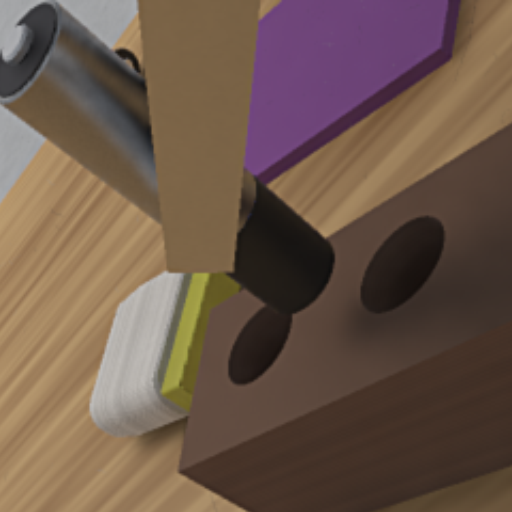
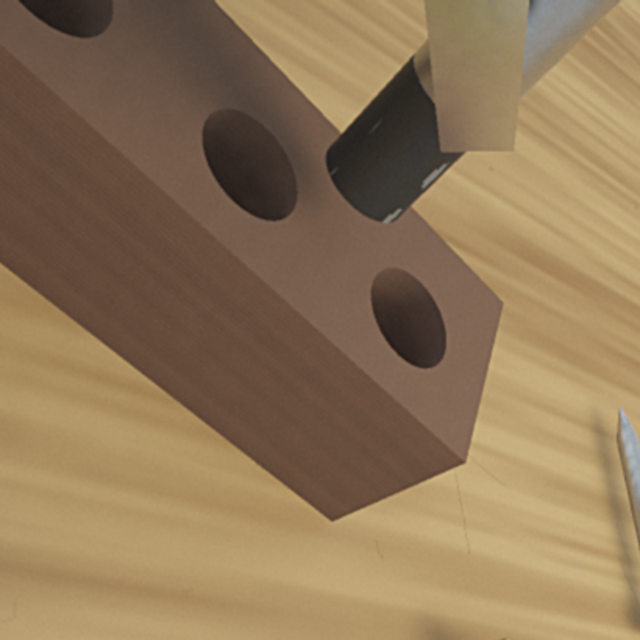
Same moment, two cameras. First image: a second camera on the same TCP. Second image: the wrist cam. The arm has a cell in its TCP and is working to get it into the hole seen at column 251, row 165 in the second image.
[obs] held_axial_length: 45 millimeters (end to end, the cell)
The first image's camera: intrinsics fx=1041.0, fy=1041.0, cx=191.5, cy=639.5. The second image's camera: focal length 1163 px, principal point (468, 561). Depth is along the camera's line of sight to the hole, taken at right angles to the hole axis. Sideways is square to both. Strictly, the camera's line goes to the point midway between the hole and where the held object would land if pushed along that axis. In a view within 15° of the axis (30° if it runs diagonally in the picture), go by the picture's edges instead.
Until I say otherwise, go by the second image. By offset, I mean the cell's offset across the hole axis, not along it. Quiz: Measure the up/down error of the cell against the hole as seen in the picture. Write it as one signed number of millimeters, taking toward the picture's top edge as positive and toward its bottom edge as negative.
-8.4 mm
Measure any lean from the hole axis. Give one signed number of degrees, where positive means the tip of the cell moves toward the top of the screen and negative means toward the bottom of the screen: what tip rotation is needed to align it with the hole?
9
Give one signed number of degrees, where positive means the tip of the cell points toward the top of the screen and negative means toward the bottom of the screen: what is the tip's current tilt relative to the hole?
-9
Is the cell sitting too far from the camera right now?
Yes
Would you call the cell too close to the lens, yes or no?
No
